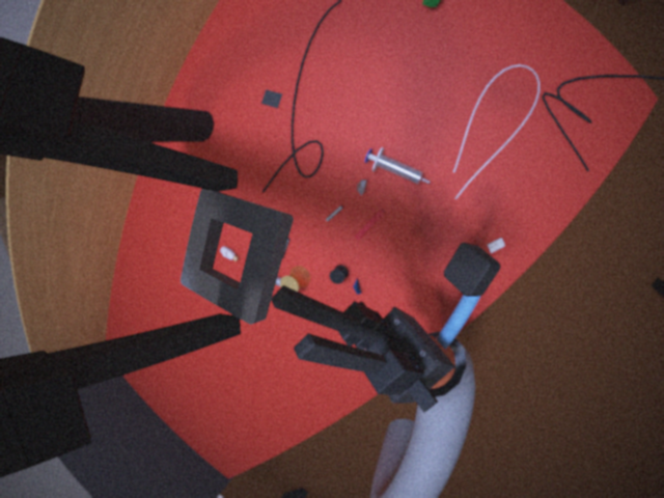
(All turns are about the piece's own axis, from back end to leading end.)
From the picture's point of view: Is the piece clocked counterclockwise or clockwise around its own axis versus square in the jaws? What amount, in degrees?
Clockwise, 19 degrees

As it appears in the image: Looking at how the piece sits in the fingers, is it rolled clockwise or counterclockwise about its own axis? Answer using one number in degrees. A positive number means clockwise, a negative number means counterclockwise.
+19

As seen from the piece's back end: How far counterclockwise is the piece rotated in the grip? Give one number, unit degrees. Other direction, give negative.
-19

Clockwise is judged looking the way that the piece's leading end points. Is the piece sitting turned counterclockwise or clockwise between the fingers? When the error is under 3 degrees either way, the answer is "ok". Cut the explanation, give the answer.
Clockwise
